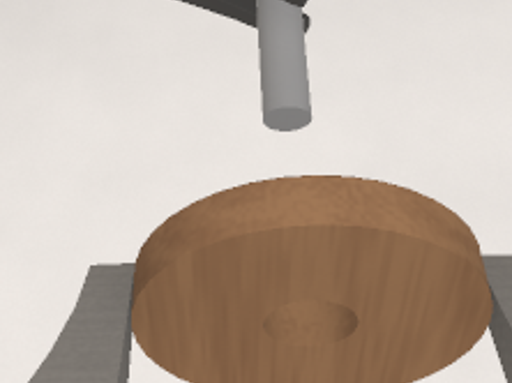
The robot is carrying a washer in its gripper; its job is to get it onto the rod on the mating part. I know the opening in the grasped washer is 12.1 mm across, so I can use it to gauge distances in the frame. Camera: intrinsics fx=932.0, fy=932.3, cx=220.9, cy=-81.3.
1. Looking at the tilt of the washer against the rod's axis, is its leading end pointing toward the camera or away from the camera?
away

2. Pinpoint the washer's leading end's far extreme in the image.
(312,354)

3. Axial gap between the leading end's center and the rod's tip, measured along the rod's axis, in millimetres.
28.9 mm

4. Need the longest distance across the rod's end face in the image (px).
49

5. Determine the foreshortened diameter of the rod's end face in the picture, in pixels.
24

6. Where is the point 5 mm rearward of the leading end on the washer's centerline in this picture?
(309,311)

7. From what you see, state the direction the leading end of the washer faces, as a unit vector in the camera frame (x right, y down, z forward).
[-0.01, -0.64, 0.77]

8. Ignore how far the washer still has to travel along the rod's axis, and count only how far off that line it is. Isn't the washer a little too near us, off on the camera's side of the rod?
Yes

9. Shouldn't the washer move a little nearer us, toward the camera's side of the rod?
No

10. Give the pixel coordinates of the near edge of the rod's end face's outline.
(286,107)

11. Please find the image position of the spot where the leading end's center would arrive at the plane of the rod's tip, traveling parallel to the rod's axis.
(291,85)

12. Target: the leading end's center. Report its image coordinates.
(306,274)

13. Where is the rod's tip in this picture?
(287,119)

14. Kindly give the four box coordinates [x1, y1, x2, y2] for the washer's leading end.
[134, 174, 480, 354]

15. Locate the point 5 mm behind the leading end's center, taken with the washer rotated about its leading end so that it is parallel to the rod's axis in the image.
(309,313)

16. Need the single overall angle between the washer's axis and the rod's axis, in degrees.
9
